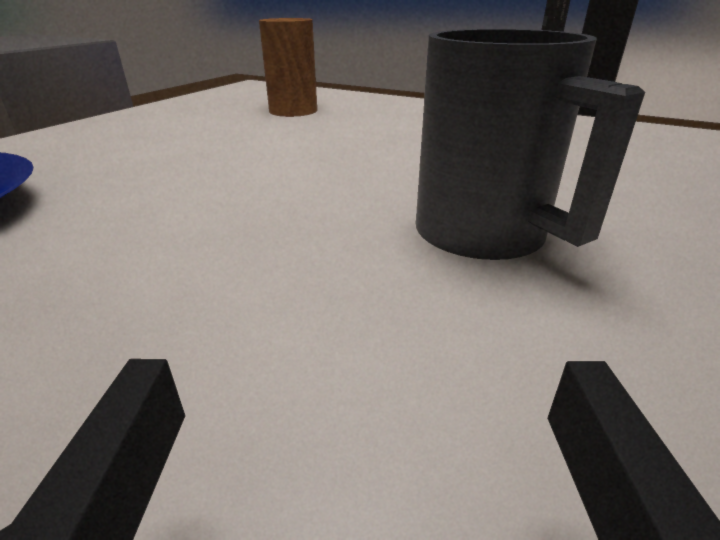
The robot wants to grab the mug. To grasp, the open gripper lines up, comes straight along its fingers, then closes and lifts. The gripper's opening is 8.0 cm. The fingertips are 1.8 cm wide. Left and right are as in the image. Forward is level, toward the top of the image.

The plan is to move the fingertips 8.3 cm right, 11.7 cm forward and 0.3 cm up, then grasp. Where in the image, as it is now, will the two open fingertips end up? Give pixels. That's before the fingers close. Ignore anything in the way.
[462, 175] and [649, 175]

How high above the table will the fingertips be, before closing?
4.4 cm

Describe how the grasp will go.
It's held firmly, and lifts cleanly.

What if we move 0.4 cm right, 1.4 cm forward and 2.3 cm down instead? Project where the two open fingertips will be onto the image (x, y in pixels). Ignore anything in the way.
[229, 408] and [532, 410]

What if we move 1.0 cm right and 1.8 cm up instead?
[209, 323] and [633, 324]

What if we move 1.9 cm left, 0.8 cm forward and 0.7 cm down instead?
[115, 383] and [455, 384]
